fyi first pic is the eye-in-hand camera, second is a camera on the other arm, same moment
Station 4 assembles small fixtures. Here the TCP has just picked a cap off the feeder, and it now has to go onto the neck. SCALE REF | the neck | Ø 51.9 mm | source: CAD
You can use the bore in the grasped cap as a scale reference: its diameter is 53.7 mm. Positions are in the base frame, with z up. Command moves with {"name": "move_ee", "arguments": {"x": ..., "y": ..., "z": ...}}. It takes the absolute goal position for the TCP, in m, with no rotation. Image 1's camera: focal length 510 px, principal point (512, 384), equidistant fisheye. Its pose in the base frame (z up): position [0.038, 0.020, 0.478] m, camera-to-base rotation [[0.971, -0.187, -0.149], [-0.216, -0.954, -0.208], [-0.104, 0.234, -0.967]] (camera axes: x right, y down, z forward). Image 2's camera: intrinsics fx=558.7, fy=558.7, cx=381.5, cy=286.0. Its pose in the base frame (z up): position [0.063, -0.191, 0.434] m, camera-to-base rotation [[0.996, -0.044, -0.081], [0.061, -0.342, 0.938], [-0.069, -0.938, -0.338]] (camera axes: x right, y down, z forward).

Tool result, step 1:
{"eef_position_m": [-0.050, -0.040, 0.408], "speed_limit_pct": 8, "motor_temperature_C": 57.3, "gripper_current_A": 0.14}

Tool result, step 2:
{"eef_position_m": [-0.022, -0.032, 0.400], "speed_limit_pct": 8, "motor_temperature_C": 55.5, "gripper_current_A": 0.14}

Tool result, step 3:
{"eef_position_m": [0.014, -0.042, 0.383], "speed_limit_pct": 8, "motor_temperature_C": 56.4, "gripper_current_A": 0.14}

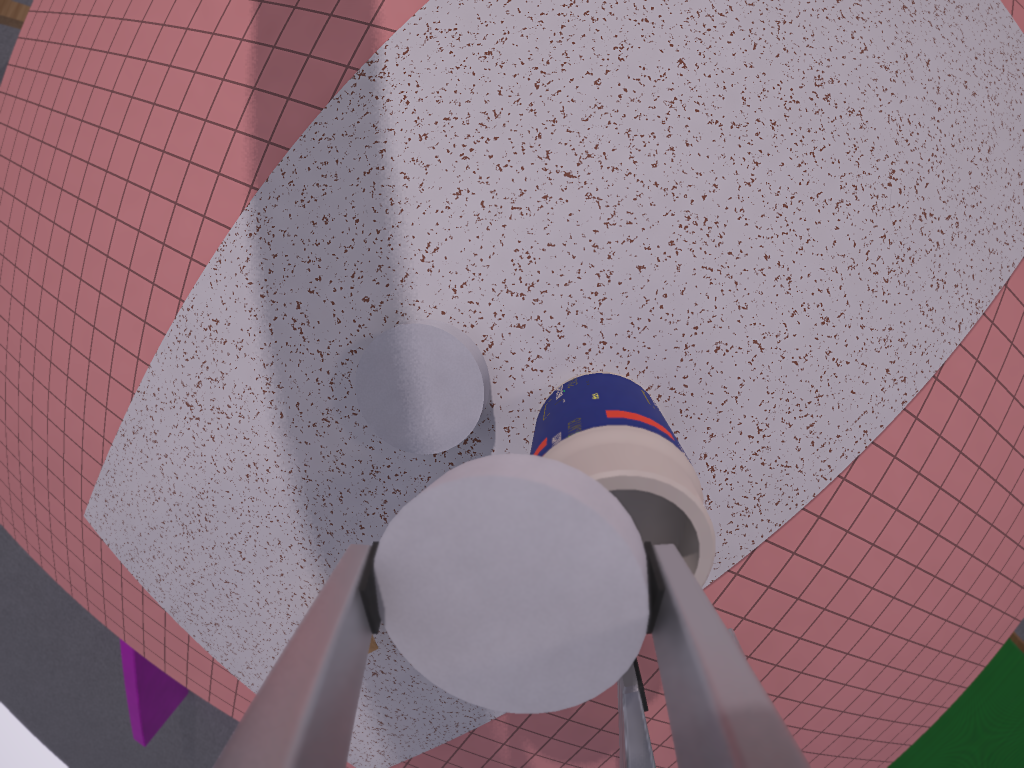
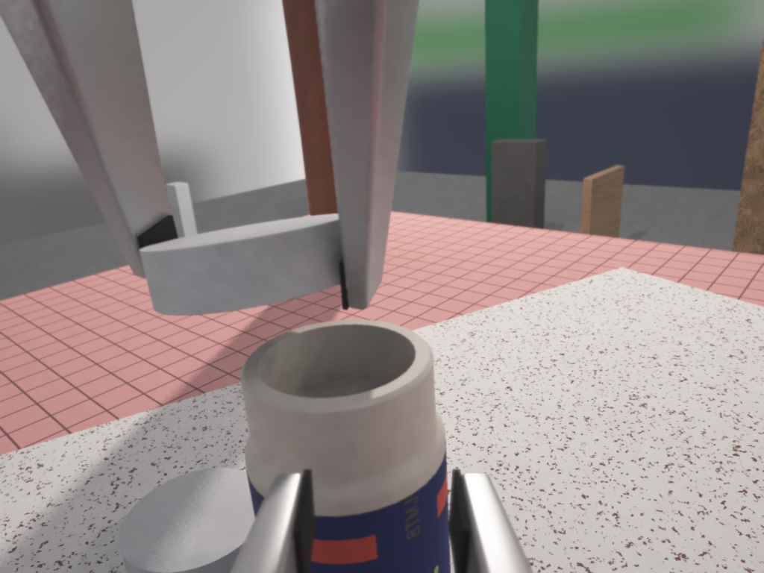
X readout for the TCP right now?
0.014
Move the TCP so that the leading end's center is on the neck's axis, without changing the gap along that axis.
{"name": "move_ee", "arguments": {"x": 0.036, "y": -0.054, "z": 0.383}}
